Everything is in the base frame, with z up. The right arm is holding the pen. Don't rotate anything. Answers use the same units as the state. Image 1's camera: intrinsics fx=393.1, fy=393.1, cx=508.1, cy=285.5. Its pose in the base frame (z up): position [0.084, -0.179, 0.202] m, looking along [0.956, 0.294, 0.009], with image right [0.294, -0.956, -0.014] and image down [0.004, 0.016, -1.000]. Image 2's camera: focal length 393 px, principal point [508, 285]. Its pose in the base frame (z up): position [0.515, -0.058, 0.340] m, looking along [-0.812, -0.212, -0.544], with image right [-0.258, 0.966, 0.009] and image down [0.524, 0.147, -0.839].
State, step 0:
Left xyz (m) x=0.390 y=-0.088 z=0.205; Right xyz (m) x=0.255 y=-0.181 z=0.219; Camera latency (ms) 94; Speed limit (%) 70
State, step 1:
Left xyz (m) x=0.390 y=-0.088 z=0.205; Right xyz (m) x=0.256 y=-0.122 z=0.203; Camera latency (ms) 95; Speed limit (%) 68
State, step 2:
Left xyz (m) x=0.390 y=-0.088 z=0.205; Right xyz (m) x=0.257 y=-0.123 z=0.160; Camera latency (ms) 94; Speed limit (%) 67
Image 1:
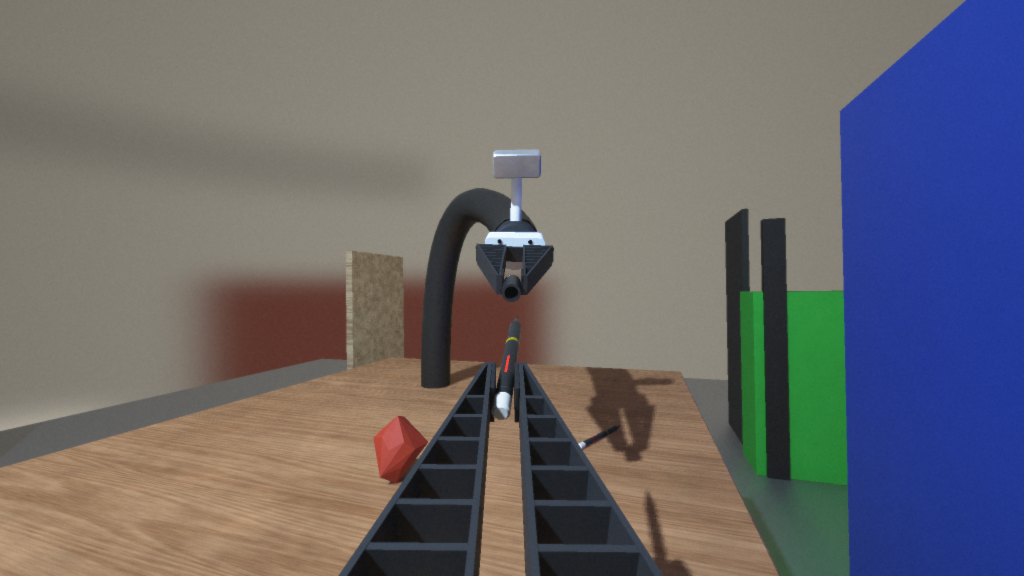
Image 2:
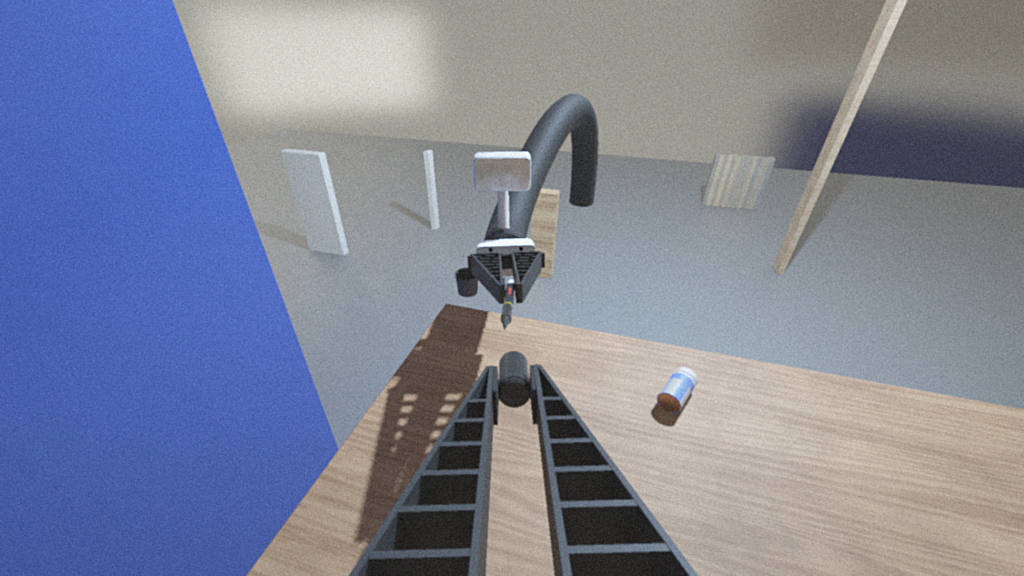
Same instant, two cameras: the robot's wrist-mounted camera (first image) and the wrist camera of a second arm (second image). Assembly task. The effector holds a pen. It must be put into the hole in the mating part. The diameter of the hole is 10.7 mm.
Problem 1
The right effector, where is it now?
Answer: x=0.257 y=-0.123 z=0.160
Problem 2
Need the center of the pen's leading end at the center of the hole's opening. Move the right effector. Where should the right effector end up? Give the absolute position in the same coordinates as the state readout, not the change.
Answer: x=0.300 y=-0.106 z=0.175
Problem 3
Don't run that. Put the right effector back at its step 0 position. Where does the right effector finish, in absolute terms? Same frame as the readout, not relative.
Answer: x=0.255 y=-0.181 z=0.219
